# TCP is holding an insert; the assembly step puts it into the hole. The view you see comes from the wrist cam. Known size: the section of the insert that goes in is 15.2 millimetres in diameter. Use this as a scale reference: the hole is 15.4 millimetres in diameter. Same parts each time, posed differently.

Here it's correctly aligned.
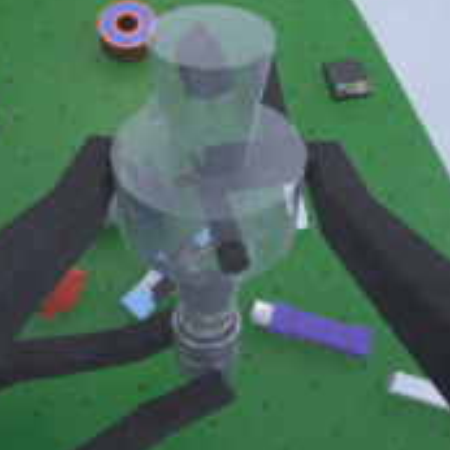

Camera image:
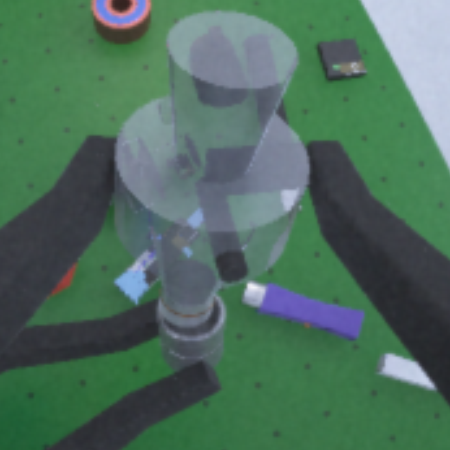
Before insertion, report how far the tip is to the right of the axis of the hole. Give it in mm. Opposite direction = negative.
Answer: -2
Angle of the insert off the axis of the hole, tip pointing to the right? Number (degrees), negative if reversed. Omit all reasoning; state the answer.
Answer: -6
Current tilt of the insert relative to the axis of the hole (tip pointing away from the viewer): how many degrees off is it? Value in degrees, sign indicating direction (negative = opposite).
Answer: 2
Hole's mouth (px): x=191, y=311

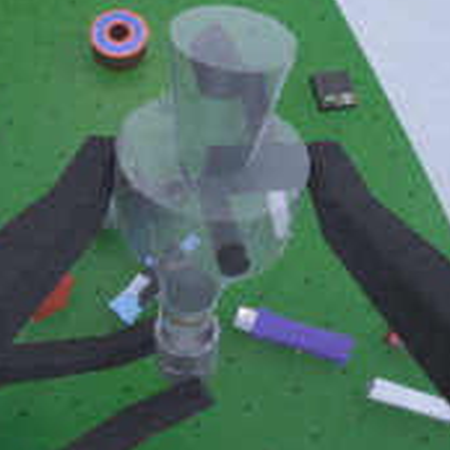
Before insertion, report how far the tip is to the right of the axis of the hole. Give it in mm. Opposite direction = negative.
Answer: 0
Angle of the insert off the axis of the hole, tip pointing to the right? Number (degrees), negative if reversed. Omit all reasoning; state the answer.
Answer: -5
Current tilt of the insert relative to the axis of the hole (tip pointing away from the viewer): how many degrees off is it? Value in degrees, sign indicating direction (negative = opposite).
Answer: 0
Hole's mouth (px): x=186, y=328

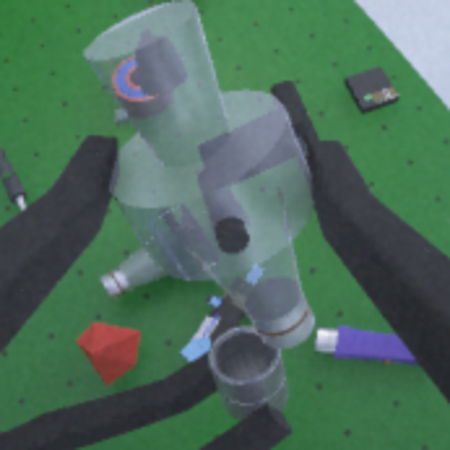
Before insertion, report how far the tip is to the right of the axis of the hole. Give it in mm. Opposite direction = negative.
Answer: 13
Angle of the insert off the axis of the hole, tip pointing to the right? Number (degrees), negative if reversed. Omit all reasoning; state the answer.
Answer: 11
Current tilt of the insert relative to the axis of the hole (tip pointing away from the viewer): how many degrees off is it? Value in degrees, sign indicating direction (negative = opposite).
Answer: -6
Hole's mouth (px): x=243, y=353

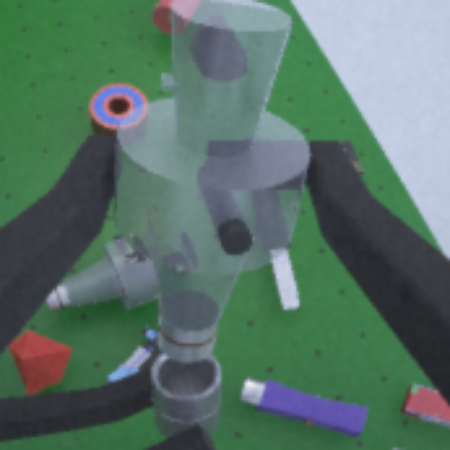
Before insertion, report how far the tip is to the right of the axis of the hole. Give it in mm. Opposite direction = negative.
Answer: 0
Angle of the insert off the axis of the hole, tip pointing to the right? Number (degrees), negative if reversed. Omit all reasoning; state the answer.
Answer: -6
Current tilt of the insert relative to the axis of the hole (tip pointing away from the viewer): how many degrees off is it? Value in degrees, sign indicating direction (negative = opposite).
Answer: -2
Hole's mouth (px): x=186, y=371

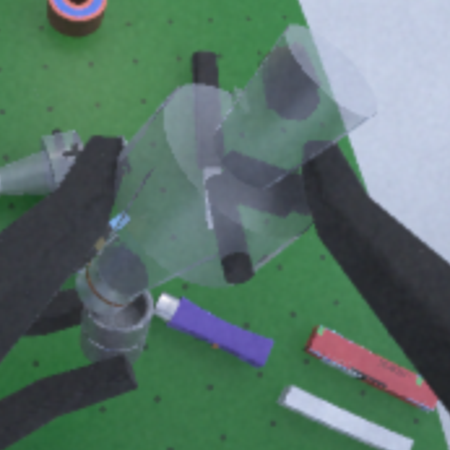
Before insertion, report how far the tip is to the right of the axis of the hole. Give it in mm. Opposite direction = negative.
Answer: -6
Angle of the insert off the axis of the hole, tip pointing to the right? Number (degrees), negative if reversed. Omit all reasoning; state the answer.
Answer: -24
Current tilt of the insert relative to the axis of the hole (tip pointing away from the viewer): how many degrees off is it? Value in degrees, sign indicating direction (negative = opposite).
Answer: 0
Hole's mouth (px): x=119, y=301
